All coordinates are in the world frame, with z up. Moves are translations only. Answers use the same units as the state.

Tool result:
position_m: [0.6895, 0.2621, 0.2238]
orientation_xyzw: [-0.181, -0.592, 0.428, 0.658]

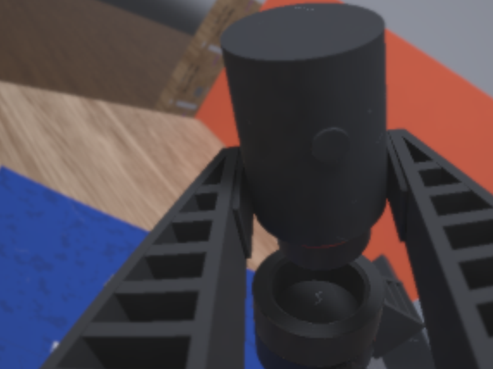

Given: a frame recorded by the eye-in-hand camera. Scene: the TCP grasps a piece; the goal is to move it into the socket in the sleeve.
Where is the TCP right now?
[0.6895, 0.2621, 0.2238]

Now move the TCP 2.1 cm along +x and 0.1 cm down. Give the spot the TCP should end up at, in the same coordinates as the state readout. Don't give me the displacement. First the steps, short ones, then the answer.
Now at [0.6895, 0.2621, 0.2238]
Move by [0.0210, 0.0000, -0.0010]
x: 0.6895 + 0.0210 = 0.7105
y: 0.2621 + 0.0000 = 0.2621
z: 0.2238 - 0.0010 = 0.2228
Final answer: [0.7105, 0.2621, 0.2228]
